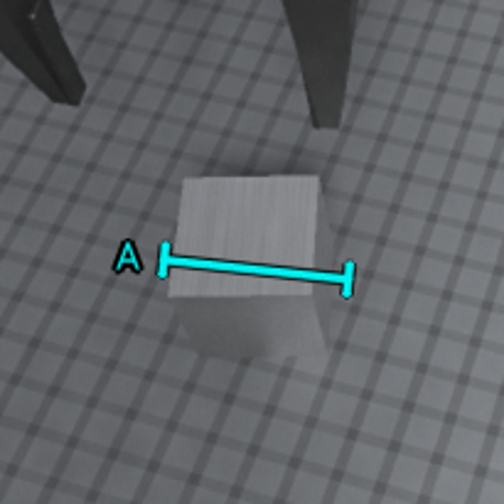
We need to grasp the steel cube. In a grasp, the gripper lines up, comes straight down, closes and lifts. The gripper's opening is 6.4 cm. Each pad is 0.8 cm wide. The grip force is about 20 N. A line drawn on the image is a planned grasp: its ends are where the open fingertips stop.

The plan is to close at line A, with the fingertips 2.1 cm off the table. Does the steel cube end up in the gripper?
Yes.
